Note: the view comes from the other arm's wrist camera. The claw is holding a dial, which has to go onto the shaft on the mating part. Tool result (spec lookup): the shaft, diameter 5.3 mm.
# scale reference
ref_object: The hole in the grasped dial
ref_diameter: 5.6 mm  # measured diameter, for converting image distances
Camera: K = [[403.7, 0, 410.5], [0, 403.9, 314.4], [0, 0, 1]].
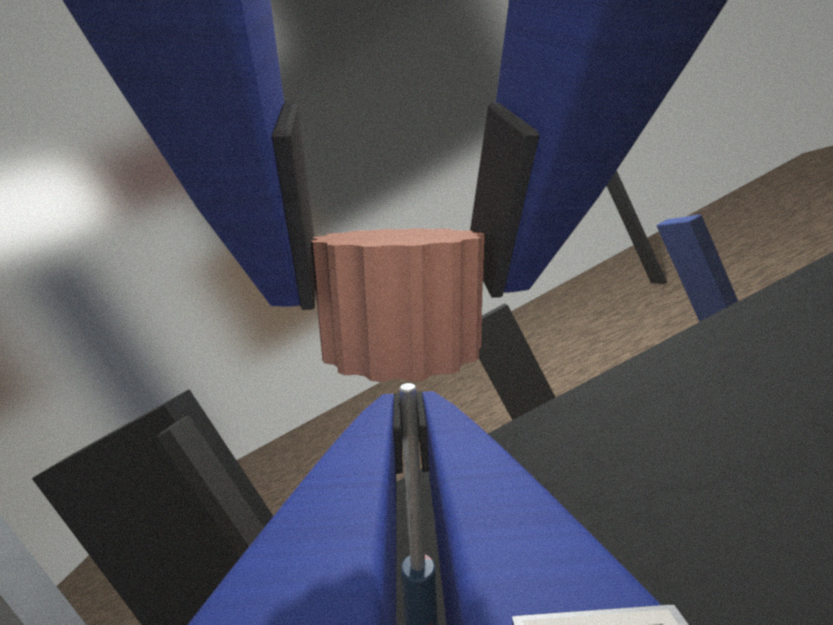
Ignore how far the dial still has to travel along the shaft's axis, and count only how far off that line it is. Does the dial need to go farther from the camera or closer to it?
Farther from the camera, by 52.3 mm.

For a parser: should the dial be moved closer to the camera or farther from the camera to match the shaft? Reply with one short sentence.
It should be moved farther from the camera.

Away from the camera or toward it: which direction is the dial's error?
Toward the camera.

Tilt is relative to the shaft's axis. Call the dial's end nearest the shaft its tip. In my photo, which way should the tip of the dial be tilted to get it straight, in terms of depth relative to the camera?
Toward the camera

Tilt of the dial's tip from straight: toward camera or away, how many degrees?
Away, 3°
